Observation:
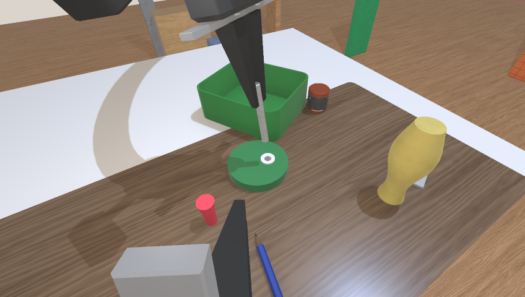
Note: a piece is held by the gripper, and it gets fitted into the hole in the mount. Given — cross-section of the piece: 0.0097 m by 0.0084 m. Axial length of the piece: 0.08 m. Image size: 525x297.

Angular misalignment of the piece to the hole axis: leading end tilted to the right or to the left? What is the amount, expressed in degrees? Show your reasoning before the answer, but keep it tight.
Leading end at x=265, y=140
50 mm back along its center line: x=259, y=107
If it were straight, that would be at x=264, y=108
The difference has a component of 4.2 px to the left
At about 0.86 px/mm, that's 4.2 / 0.86 = 4.9 mm
Its top leans asin(4.9 / 50) = 6° that way, so its leading end points to the right
So: Right, 6°
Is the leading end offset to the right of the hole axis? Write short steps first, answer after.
Leading end at x=265, y=140, hole at x=267, y=158
Gap along the axis ≈ 36.9 mm
Pushed straight in, it lands at x=266, y=159
Its miss has a component of 1.7 px to the left
Scale that way ≈ 0.71 px/mm
Offset = 1.7 / 0.71 = 2.4 mm
So: No
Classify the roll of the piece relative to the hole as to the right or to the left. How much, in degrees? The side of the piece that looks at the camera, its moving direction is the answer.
Can't tell exactly from this view: somewhere between 39° left and 8° right. I'd look again from closer, or from another side.
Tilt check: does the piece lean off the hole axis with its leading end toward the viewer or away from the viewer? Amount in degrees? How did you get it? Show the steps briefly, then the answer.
If it were straight, the piece would be seen about 47° from end-on
It's seen about 52° from end-on
Its top leans 52 - 47 = 5° away from the viewer, so its leading end points toward the viewer
So: Toward, 5°
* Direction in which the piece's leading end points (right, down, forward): [0.13, 0.76, 0.63]
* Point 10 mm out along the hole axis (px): x=267, y=153
